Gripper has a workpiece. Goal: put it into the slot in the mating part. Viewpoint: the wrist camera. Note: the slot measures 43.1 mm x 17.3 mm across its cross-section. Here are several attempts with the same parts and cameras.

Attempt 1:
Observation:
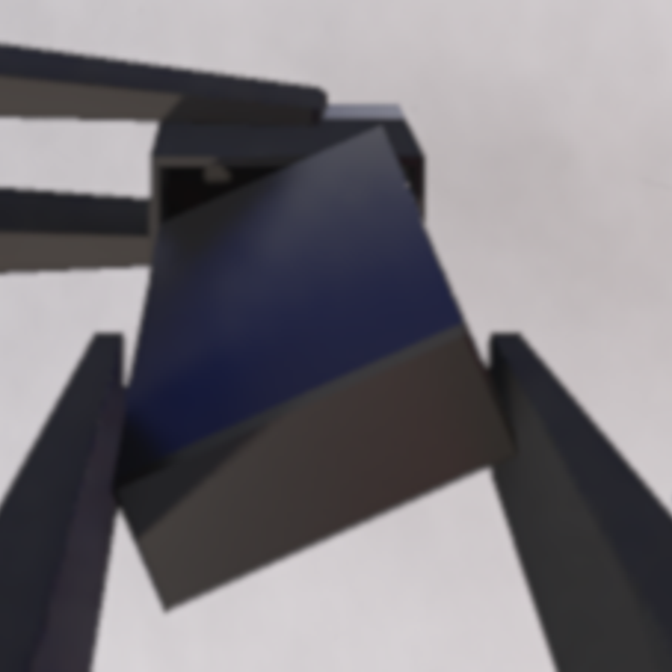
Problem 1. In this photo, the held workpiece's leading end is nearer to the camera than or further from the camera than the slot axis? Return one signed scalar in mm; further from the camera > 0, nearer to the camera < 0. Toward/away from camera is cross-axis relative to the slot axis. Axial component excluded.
-0.9
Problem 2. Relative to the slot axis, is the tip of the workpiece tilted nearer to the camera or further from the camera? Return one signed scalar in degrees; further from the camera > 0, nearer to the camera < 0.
0

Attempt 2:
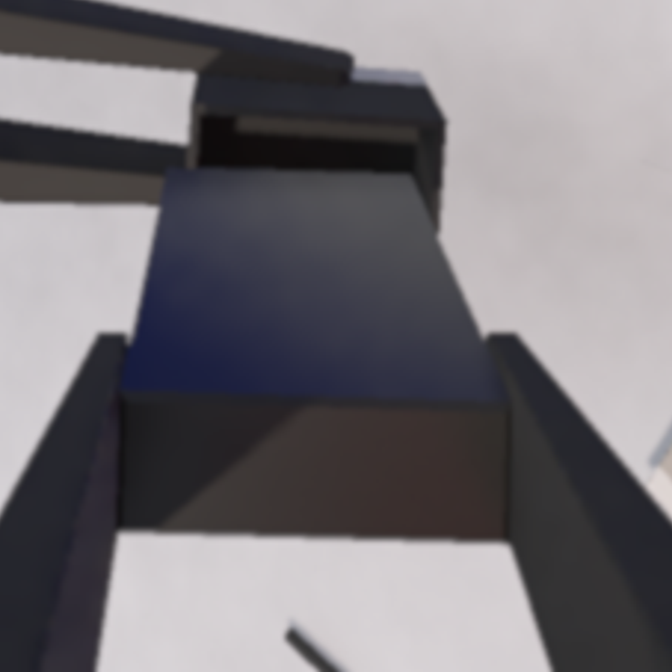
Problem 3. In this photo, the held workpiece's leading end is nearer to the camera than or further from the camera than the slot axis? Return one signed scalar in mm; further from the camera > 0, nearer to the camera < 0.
1.7
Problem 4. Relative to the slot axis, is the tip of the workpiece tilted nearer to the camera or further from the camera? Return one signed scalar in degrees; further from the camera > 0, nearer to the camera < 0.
2

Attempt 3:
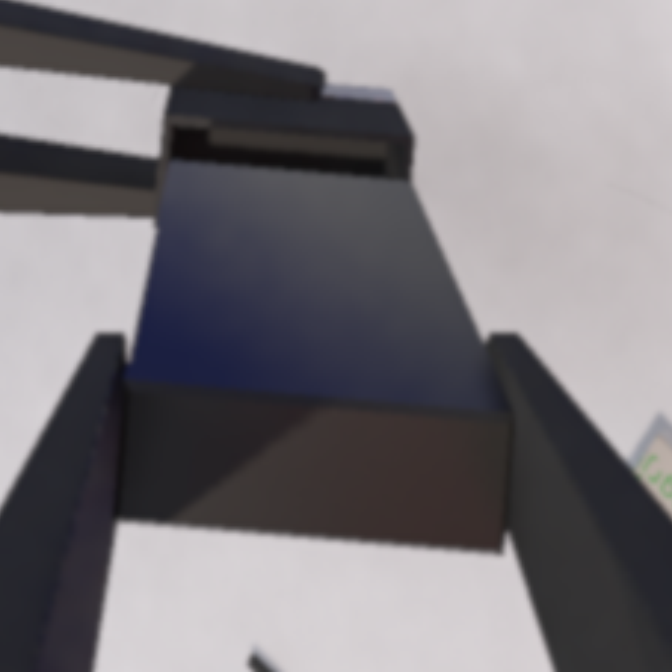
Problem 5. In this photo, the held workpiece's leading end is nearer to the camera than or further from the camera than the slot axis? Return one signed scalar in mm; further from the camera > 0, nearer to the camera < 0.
-0.5
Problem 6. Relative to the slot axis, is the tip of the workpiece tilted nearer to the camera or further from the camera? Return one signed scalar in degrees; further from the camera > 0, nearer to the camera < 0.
0

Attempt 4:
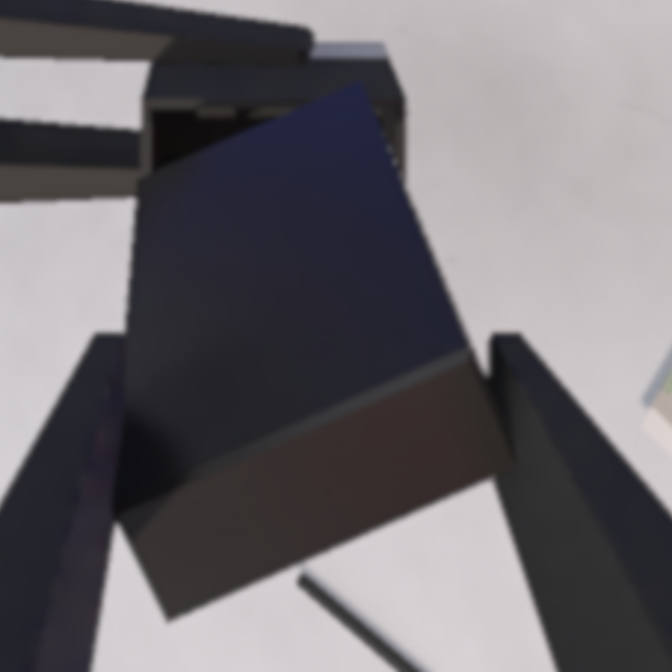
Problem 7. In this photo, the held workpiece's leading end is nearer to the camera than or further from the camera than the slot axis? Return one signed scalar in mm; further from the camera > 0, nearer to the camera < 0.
-2.1
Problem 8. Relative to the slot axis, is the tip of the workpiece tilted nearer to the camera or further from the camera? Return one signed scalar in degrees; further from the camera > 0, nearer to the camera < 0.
-3
